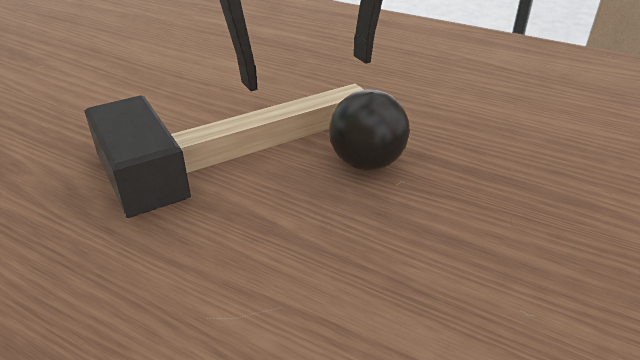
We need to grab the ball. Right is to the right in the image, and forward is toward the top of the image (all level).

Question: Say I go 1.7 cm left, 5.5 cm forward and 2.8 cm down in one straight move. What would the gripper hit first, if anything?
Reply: Nothing
